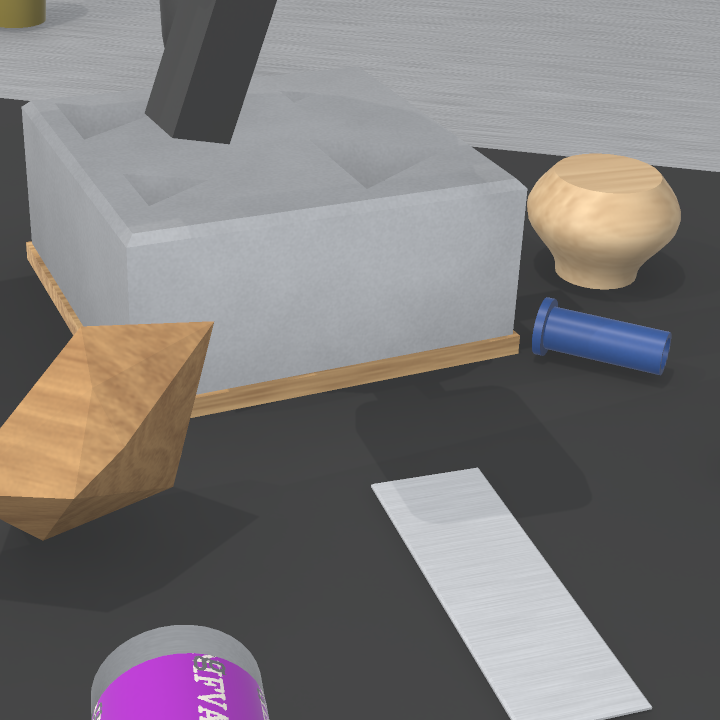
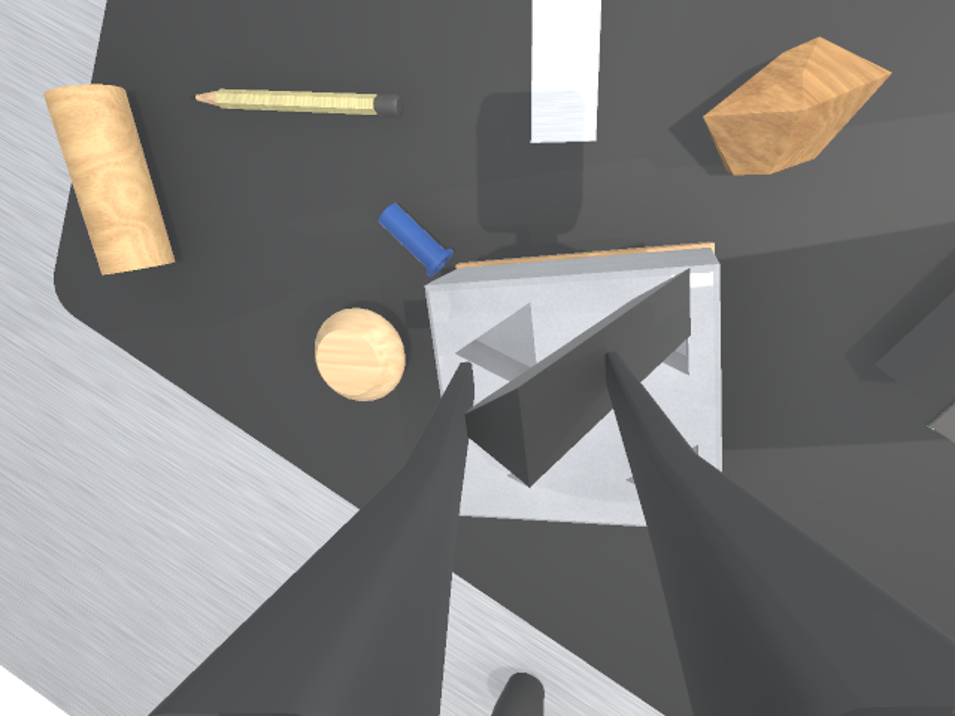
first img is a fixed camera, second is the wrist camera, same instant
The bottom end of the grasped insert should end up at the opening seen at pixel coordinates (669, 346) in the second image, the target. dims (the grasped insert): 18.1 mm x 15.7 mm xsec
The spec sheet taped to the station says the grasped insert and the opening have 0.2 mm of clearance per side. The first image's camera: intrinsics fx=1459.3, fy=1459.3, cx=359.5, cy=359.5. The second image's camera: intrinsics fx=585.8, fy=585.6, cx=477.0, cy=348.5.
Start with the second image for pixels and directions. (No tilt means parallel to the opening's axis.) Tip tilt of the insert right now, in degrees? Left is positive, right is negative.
-20°
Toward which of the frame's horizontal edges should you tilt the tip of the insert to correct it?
Toward the bottom edge
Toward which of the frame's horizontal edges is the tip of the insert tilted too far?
Toward the top edge
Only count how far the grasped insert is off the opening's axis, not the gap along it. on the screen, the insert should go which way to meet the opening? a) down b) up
a
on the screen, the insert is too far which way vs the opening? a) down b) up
b
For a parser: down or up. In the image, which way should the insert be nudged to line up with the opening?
down
